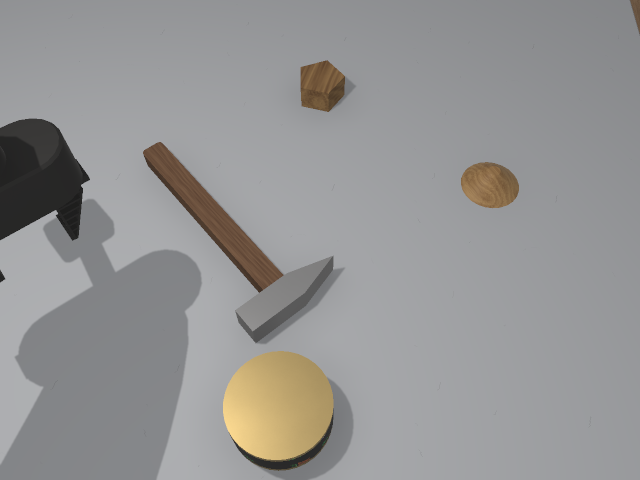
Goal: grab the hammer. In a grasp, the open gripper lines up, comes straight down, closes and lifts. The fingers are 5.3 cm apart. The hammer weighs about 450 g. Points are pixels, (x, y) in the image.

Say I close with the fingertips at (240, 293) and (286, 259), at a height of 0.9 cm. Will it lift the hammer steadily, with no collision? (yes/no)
yes
